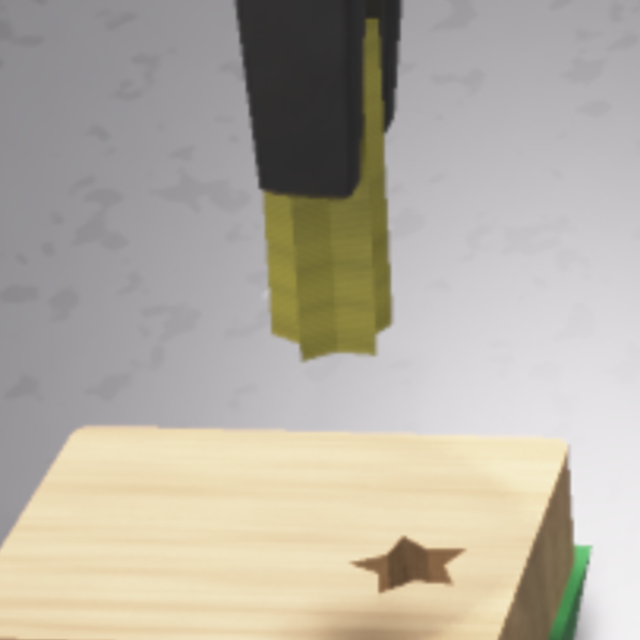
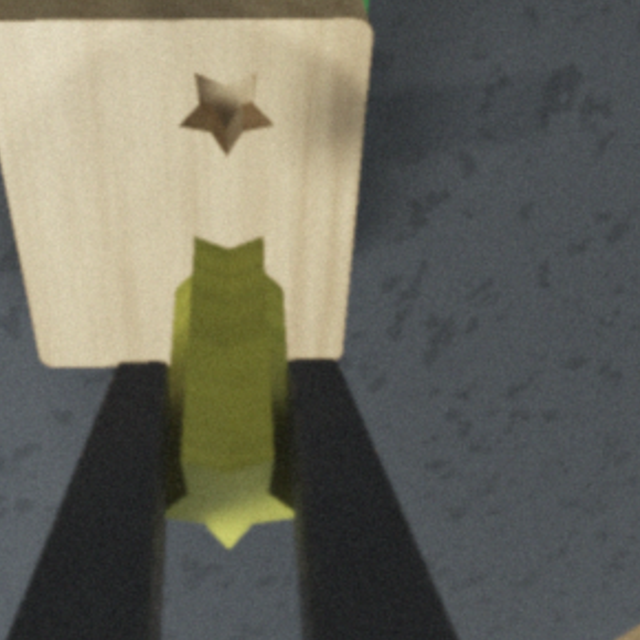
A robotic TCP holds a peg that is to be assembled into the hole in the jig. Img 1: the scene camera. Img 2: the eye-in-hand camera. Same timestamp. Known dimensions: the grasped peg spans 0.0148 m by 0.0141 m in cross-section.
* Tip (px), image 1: [334, 337]
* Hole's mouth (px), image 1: [410, 564]
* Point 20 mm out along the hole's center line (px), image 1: [398, 421]
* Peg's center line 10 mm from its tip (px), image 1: [330, 262]
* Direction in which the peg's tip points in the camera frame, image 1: [0.00, 0.91, 0.42]
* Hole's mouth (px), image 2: [226, 111]
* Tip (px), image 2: [229, 274]
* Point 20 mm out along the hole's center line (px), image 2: [227, 183]
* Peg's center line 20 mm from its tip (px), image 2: [228, 374]
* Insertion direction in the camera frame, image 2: [-0.03, -0.69, 0.72]
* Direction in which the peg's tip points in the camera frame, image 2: [-0.01, -0.67, 0.74]
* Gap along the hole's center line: 31.2 mm
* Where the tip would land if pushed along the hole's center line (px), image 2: [226, 152]
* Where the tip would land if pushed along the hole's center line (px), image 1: [355, 563]

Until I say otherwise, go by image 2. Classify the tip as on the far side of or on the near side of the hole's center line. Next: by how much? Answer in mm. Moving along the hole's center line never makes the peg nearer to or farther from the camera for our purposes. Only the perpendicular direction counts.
7.0 mm to the far side

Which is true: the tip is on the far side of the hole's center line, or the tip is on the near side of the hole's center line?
Far side

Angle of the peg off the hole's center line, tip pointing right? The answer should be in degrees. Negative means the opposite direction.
+0.8

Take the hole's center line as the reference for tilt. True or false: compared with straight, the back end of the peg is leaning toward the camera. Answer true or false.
true

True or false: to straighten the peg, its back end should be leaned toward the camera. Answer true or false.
false
